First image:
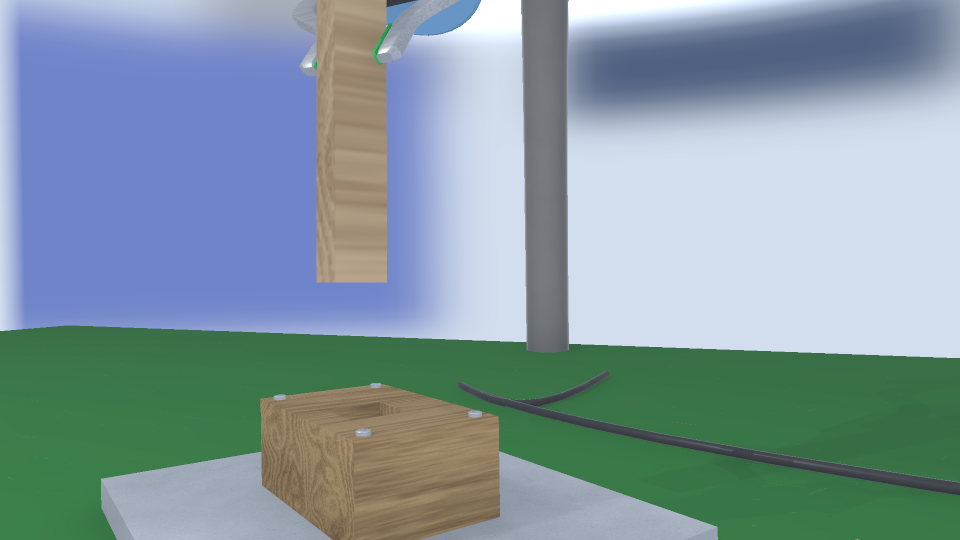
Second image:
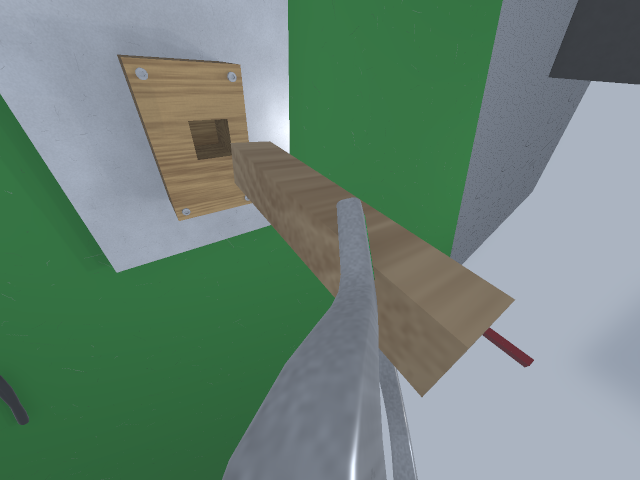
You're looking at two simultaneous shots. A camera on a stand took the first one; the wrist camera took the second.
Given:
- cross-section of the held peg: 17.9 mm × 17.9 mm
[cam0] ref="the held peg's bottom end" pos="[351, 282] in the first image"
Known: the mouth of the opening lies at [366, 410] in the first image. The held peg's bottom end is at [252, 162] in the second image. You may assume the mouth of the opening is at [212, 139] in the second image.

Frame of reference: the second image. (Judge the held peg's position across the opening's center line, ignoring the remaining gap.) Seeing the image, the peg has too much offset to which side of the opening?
The right
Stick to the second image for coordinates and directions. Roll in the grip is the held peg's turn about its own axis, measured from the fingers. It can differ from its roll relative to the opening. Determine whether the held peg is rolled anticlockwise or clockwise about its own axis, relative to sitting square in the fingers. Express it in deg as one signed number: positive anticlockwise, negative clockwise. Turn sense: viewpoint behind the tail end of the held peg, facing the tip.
-30
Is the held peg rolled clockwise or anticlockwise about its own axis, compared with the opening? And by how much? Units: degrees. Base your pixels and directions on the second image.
clockwise, 3°
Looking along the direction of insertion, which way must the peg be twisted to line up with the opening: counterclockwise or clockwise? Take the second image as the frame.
counterclockwise
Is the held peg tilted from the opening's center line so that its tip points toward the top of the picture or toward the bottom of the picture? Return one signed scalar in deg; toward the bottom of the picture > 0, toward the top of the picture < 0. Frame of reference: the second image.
-1
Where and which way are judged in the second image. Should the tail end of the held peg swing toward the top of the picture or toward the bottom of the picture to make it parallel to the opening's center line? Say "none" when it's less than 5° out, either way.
none
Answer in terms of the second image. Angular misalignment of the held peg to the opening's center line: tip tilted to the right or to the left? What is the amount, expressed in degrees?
right, 1°
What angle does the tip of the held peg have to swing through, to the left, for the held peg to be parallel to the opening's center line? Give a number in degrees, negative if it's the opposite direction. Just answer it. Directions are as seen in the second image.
+1
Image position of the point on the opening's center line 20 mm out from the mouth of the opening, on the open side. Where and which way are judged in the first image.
[365, 352]
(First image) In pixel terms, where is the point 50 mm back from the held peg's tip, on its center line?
[351, 133]
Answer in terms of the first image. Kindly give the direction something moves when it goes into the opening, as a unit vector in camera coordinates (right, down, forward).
[0.01, 1.00, 0.00]
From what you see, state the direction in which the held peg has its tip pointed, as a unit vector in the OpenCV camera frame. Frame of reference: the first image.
[0.00, 1.00, -0.02]
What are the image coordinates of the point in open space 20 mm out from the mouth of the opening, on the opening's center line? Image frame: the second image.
[224, 149]
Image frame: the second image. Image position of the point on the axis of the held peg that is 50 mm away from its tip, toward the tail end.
[310, 212]
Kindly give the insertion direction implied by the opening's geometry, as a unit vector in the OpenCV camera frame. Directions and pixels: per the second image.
[-0.59, -0.52, 0.62]
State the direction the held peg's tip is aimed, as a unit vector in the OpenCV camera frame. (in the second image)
[-0.57, -0.54, 0.62]
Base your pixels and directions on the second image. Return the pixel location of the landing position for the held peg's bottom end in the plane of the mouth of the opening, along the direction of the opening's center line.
[221, 138]
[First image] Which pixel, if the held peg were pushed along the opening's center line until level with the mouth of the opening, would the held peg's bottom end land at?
[353, 413]
